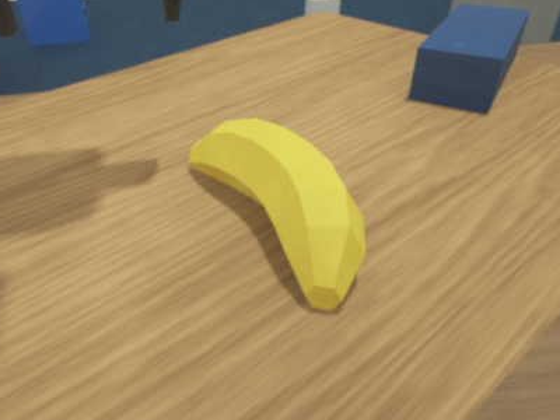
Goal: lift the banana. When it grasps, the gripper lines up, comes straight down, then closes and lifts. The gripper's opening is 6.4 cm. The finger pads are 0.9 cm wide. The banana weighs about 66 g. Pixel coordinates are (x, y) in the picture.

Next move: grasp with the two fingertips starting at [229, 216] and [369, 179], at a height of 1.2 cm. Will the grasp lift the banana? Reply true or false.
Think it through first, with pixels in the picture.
Way in: clear.
The fingers overlap it by 1.8 cm from their tips.
Width at the pads: 3.4 cm
Once gripped, the pads press on it head-on.
Weight: about 66 g
Center of mass: [279, 184], 1.2 cm horizontally from the middle of where it's gripped
The pads can hold that.
Answer: true
